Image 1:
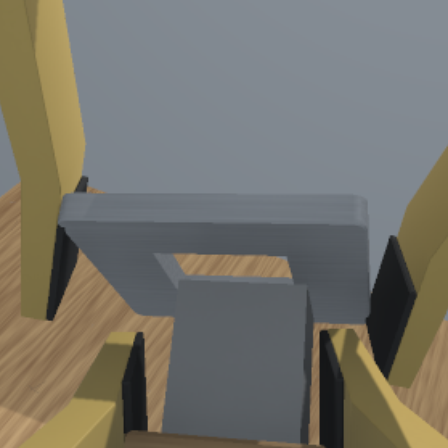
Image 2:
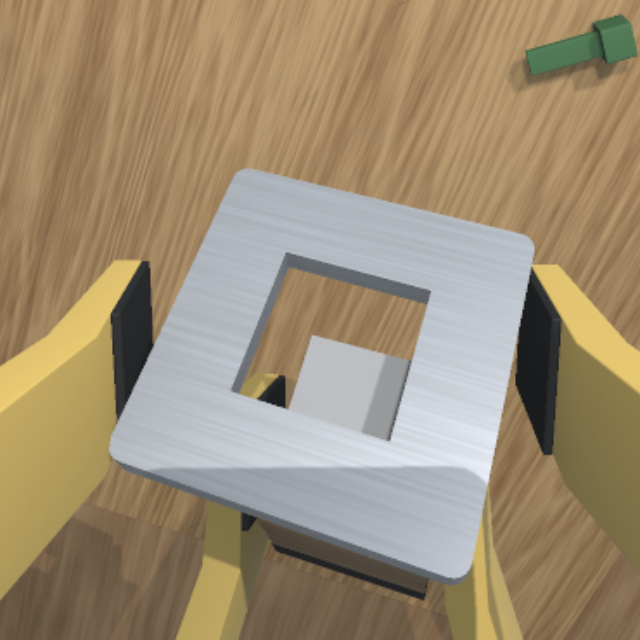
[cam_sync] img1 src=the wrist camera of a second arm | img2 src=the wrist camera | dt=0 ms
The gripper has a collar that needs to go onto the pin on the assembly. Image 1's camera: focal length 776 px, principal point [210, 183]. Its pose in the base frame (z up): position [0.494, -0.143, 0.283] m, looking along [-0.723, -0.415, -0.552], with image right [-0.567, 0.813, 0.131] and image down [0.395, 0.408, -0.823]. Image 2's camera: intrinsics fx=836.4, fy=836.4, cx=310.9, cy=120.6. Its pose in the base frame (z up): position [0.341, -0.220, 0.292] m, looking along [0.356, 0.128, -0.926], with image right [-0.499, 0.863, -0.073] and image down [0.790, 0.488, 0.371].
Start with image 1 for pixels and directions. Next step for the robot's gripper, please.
Swing the collar's back end 2.7° closer to the camera, pivoting on its leading end. Move the collar 3.5 mm right and 6.6 mm closer to the camera. Then push it straight on.
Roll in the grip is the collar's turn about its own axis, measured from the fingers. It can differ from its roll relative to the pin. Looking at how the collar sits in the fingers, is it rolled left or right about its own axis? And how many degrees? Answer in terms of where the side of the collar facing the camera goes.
17.5° left
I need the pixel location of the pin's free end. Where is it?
[250, 300]
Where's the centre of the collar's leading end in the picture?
[229, 278]
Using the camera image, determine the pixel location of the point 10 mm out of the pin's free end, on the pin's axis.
[254, 240]
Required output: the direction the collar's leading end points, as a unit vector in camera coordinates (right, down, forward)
[-0.10, 0.89, -0.45]
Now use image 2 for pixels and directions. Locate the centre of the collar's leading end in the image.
[335, 353]
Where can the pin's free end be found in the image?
[357, 416]
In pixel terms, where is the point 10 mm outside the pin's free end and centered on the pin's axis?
[354, 392]
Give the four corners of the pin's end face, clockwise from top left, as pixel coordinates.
[312, 334], [440, 368], [409, 509], [270, 466]
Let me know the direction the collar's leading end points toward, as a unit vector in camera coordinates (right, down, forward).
[0.07, 0.62, 0.78]
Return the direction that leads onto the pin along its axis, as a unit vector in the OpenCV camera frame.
[0.08, 0.58, 0.81]
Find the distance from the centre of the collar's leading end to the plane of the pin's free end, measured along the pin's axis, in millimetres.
5.2
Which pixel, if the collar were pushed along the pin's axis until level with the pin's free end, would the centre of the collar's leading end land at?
[337, 366]
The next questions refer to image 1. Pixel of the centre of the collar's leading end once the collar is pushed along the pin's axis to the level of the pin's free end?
[227, 309]
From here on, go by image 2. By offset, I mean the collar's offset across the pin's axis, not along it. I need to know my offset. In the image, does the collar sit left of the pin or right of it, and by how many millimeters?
Left of it, 1.7 mm
